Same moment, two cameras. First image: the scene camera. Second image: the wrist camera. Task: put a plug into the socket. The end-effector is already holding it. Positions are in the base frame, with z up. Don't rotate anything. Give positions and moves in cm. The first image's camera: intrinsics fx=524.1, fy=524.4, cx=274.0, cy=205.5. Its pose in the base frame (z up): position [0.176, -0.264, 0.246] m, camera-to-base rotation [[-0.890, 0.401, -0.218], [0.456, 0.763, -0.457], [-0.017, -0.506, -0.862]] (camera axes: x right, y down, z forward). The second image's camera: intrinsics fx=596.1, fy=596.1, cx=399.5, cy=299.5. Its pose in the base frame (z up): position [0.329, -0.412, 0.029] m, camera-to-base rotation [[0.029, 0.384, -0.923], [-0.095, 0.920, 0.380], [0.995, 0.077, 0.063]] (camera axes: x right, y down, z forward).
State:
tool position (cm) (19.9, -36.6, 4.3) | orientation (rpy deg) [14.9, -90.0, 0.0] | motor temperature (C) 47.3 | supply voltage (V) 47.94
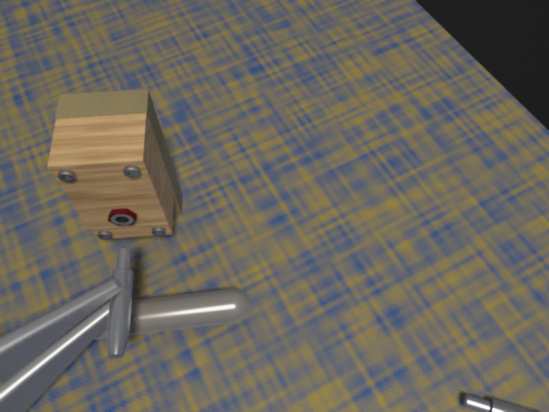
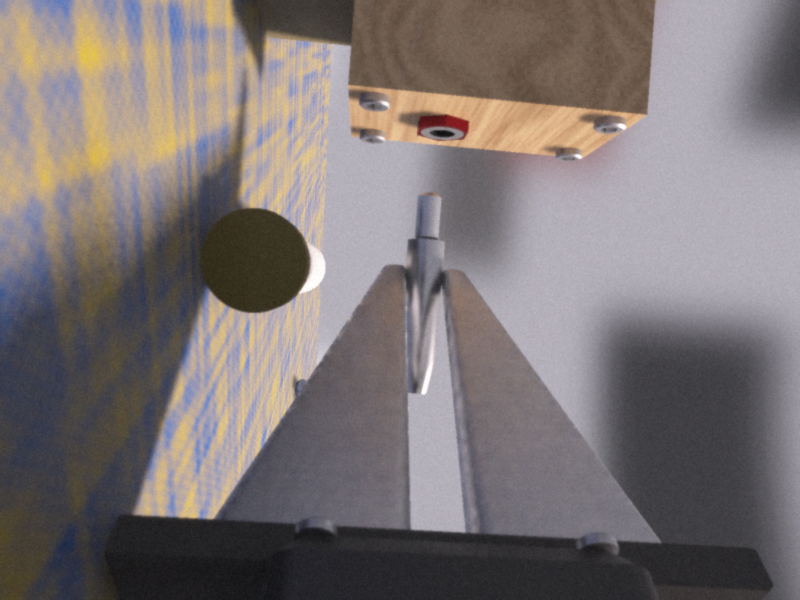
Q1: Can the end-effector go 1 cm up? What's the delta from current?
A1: (0.0, 0.0, 1.0)
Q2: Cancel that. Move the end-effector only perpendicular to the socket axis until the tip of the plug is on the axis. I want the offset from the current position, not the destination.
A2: (0.2, -0.1, 0.2)
